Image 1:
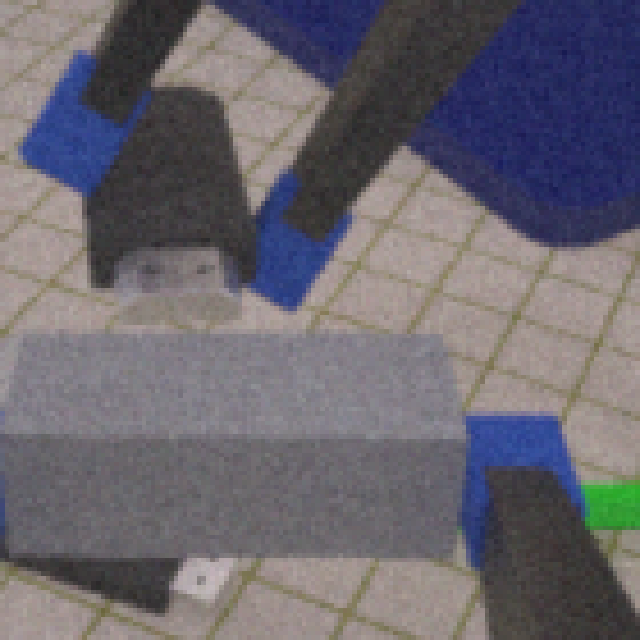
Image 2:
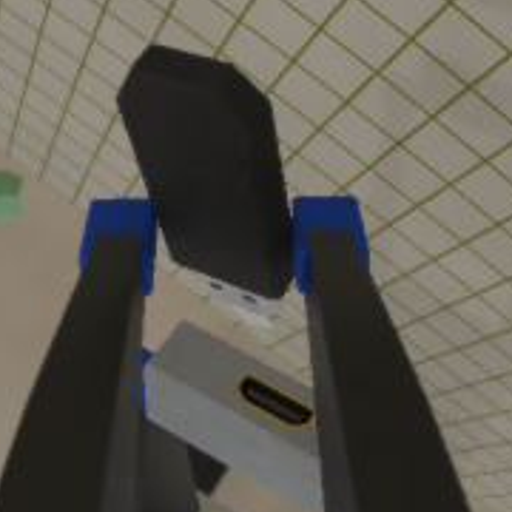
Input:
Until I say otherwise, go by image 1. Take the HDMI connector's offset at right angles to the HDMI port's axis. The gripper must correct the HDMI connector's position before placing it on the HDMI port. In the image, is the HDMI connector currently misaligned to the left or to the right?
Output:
To the left
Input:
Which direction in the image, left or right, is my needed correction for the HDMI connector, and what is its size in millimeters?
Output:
Right, 9.5 mm
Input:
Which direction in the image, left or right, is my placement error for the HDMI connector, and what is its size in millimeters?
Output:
Left, 9.5 mm
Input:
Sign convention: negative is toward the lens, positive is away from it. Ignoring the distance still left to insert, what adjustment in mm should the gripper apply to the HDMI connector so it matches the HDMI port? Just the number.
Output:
-3.0
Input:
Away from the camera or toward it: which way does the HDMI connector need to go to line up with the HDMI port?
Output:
toward
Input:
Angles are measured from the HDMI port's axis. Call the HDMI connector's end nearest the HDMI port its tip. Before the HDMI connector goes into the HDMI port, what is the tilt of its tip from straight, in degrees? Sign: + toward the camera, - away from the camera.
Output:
-8°
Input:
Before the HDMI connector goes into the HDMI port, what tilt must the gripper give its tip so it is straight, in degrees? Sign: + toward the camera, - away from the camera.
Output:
+8°
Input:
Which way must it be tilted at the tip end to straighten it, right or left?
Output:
left
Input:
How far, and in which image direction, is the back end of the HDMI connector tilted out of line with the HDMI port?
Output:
8° to the left
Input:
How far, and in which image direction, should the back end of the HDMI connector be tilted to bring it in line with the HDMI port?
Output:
8° to the right
